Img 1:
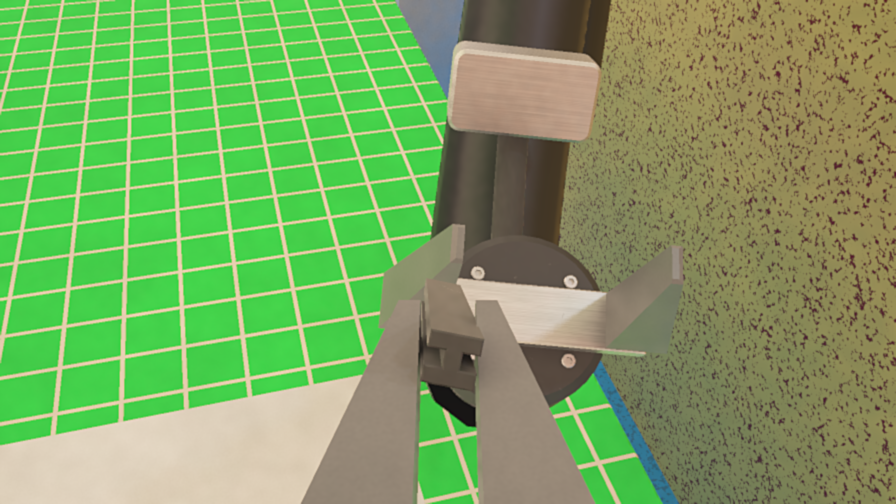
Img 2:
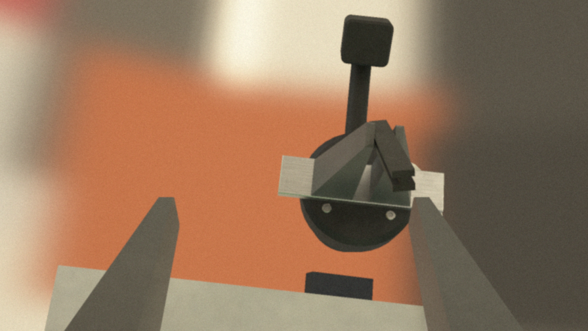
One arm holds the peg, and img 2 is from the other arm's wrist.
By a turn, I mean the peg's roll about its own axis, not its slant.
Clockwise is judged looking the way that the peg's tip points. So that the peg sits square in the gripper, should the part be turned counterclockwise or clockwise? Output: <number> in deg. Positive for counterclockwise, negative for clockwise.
12
